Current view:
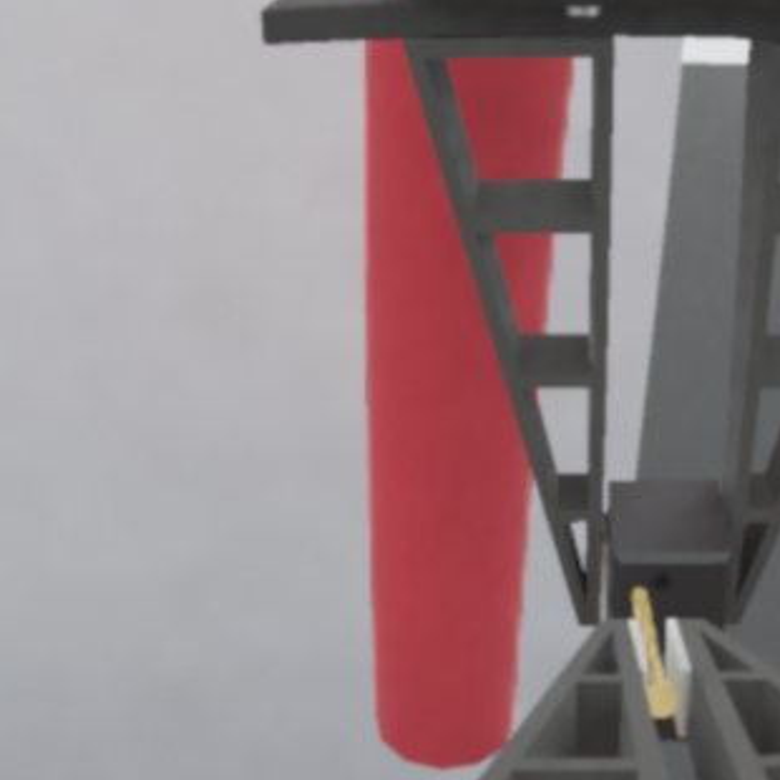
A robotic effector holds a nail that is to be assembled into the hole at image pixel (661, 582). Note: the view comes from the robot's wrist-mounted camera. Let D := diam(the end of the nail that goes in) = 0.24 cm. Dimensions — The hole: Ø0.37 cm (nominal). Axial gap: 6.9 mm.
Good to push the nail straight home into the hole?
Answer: Not yet. Tilt the nail's back end 3° left and 18° farther from the camera, pivoting on its tip. Move the nail 4.3 mm right and 4.7 mm farther from the camera. Then push it straight in.
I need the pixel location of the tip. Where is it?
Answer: (637, 588)
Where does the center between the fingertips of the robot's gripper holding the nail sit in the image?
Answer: (651, 650)
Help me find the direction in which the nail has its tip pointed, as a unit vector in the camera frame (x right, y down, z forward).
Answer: [0.01, -0.23, 0.97]
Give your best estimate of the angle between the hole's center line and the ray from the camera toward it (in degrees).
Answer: 38°
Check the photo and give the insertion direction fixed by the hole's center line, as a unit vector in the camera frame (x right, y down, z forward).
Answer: [0.01, -0.53, 0.85]
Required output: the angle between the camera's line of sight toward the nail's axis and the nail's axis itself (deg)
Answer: 20°
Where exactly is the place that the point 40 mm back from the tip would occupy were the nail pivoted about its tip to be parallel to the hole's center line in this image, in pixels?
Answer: (653, 756)
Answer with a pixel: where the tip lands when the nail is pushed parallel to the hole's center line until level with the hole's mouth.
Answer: (635, 564)
